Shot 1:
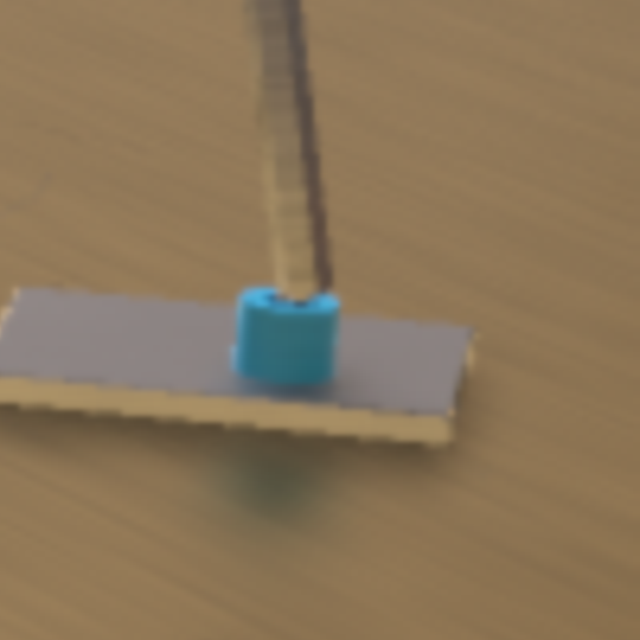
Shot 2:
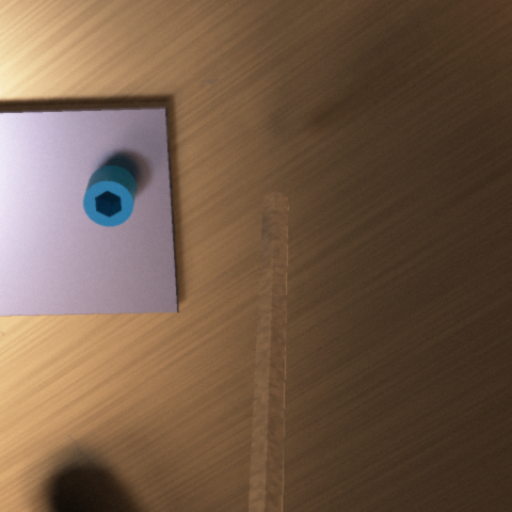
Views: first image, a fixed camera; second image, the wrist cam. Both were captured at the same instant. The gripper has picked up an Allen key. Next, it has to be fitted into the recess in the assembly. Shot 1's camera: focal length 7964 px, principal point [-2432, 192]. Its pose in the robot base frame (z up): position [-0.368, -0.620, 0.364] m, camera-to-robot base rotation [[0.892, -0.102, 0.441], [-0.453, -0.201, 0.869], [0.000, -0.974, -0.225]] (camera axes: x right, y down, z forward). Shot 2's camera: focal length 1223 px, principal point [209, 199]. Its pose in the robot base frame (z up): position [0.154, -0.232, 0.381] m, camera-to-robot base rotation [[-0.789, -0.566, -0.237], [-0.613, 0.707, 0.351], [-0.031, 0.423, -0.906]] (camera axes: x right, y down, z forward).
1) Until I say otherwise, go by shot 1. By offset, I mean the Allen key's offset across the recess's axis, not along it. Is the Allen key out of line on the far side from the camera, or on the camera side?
On the camera side, 26.4 mm.
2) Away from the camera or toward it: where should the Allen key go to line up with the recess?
Away from it
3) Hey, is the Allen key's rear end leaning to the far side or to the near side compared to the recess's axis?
Far side
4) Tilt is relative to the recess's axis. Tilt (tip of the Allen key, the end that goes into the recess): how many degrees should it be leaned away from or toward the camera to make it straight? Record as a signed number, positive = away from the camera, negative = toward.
3°
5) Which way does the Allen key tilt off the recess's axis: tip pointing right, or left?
Right
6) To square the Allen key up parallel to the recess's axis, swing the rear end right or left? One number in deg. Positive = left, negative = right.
-10
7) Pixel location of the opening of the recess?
[289, 299]
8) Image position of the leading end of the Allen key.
[305, 295]
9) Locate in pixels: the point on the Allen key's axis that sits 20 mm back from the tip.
[277, 46]
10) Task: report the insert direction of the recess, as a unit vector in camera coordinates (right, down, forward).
[0.00, 0.97, 0.23]
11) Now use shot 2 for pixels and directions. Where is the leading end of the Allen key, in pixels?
[275, 201]
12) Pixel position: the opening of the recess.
[108, 204]
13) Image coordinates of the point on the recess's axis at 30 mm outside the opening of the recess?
[84, 298]
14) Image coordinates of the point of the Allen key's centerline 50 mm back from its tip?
[267, 450]
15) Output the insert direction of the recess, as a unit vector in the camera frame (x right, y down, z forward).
[0.03, -0.42, 0.91]
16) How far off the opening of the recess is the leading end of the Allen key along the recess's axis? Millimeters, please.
6.5 mm
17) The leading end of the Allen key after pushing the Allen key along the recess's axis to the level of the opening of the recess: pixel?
[275, 183]
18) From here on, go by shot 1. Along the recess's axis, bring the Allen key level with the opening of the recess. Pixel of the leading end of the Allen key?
[299, 375]
